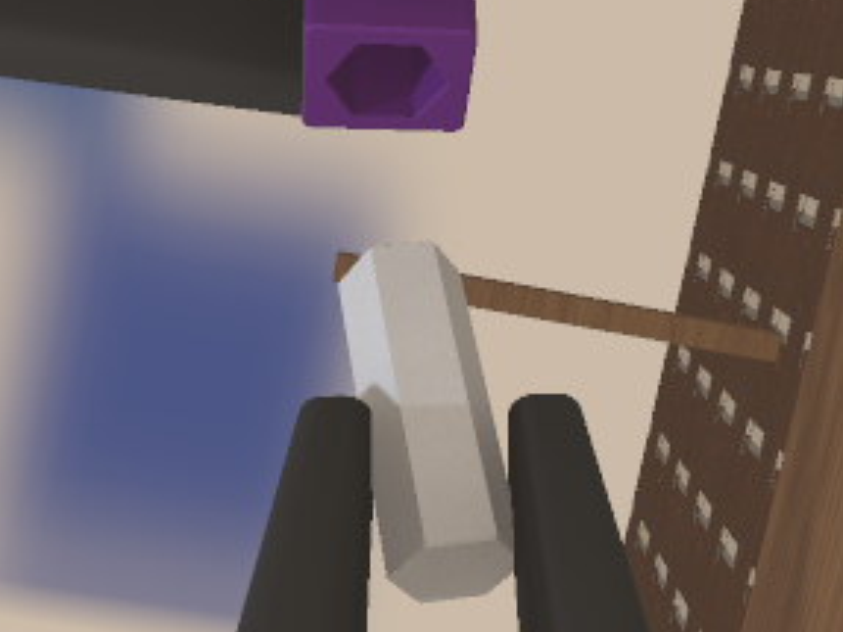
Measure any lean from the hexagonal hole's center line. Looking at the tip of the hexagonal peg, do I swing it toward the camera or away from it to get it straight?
Toward
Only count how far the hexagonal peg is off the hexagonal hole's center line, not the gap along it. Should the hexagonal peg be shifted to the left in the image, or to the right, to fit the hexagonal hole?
It should be shifted to the left.
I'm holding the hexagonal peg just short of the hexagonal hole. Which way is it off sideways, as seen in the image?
Right.
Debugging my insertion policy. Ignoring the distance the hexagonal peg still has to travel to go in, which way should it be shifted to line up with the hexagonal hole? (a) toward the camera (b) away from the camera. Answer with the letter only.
a
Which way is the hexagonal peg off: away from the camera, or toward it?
away
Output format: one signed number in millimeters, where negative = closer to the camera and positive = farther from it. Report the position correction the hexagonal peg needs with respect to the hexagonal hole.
-4.2
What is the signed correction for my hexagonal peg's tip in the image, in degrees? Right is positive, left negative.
7.6°
